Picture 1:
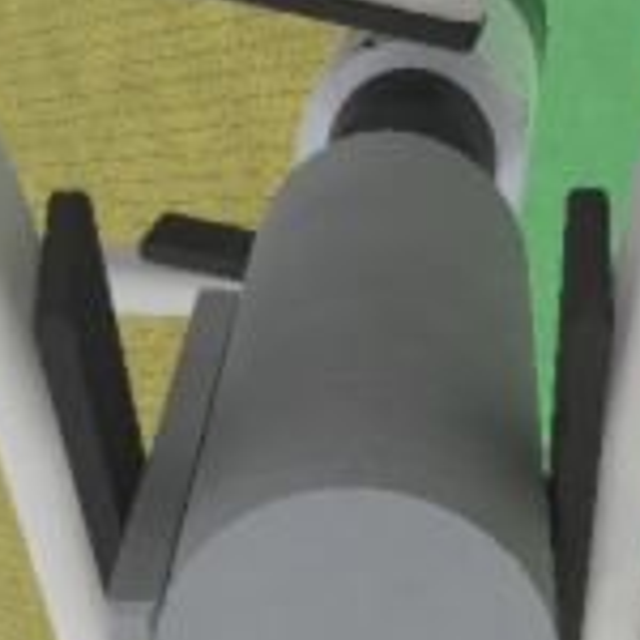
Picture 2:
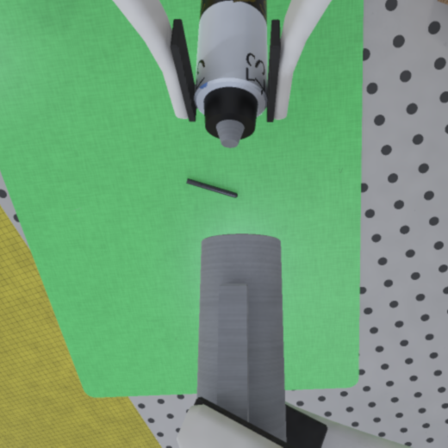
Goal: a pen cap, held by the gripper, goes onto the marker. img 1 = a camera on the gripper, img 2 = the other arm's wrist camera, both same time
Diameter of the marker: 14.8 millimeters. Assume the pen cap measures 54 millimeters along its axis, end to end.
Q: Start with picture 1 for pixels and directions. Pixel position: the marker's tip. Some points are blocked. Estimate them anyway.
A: [398, 209]
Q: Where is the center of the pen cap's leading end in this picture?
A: [390, 282]
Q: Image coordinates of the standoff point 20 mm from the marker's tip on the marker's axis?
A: [372, 299]
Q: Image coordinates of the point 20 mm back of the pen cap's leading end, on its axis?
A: [380, 397]
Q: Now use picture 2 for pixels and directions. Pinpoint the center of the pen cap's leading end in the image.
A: [241, 241]
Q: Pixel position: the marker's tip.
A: [229, 143]
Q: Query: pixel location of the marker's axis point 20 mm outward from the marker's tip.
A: [227, 216]
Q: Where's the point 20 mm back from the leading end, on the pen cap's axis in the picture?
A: [241, 328]
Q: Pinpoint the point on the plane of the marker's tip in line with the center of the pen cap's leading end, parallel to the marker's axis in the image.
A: [242, 146]
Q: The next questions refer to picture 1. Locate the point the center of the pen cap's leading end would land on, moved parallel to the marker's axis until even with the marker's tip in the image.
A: [421, 167]
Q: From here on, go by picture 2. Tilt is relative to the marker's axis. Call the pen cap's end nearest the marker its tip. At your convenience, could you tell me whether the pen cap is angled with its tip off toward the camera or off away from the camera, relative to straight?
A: Toward
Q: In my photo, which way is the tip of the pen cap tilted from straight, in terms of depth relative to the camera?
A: Toward the camera
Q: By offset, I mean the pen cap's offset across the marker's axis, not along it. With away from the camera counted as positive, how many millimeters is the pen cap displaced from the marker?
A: 1.1 mm
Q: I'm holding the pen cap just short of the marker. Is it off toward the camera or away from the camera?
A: It's off away from the camera.
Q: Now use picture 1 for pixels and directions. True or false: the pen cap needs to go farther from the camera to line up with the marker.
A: True
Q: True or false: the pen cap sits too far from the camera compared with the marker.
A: False
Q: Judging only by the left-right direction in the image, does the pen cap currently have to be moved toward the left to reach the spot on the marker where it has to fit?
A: Yes
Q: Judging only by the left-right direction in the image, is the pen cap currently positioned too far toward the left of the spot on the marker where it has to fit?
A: No
